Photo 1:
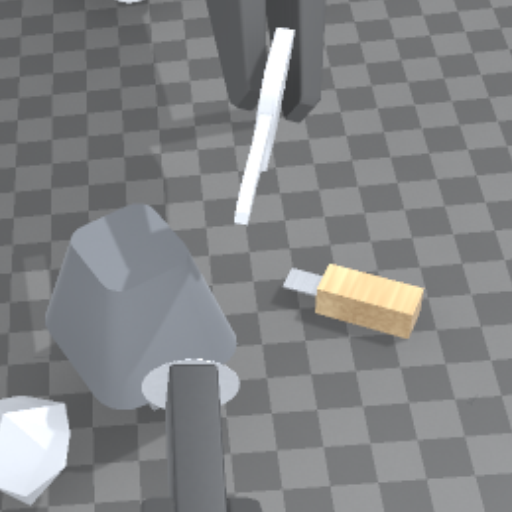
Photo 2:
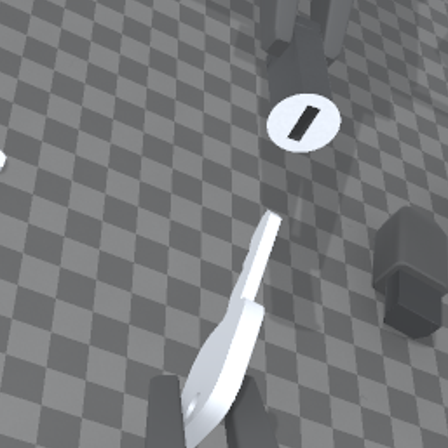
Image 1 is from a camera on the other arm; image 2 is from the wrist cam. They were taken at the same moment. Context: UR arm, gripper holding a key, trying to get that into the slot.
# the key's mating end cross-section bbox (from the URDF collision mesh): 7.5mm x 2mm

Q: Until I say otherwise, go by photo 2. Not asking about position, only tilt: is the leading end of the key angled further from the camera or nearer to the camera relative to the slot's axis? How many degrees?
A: nearer, 1°
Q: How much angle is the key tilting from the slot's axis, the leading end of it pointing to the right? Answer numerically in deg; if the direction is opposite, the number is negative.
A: 17
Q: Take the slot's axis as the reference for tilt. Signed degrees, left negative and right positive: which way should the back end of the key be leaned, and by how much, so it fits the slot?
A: +17°
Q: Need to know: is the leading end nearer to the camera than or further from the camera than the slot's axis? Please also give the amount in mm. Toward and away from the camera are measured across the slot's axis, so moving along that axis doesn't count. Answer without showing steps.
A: nearer, 5 mm
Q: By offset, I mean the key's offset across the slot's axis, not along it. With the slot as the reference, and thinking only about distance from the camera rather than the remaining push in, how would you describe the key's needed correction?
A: Further from the camera
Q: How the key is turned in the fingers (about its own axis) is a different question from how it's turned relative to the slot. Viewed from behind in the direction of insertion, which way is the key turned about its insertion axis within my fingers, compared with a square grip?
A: Clockwise
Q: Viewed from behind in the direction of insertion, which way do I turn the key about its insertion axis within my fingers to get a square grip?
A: Anticlockwise
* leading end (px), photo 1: [241, 218]
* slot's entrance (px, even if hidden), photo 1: [190, 386]
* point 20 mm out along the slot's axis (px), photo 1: [184, 271]
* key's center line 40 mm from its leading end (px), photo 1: [277, 78]
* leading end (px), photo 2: [270, 216]
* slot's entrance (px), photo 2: [303, 123]
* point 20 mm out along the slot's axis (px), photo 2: [313, 193]
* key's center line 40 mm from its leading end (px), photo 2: [200, 415]
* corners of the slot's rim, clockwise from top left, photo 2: [307, 104], [320, 109], [299, 141], [286, 137]
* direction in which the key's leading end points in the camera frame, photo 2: [0.34, -0.72, 0.61]
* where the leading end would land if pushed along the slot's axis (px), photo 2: [260, 107]
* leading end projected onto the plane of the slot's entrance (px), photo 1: [256, 385]
